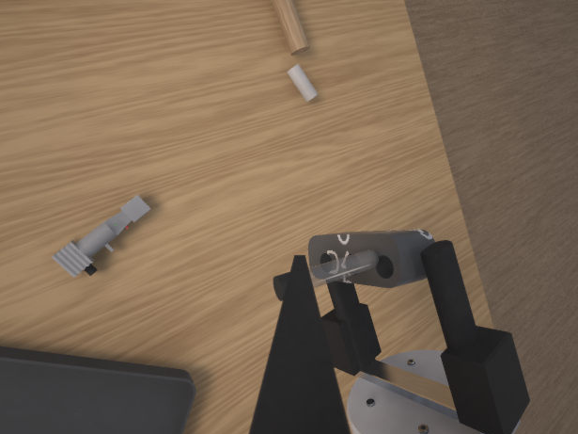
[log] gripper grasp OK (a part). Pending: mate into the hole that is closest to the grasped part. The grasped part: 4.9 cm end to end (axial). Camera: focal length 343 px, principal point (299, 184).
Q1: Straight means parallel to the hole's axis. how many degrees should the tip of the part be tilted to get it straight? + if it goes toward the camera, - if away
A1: -12°
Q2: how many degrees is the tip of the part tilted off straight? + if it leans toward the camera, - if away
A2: +12°
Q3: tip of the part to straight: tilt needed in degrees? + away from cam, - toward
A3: +12°
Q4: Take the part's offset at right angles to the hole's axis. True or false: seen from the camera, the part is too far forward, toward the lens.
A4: False
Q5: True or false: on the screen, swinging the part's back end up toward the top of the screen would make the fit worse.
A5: False
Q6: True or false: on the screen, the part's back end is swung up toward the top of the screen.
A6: False
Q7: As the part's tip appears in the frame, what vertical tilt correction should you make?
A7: Tip tilted down
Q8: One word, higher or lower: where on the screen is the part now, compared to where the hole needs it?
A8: higher
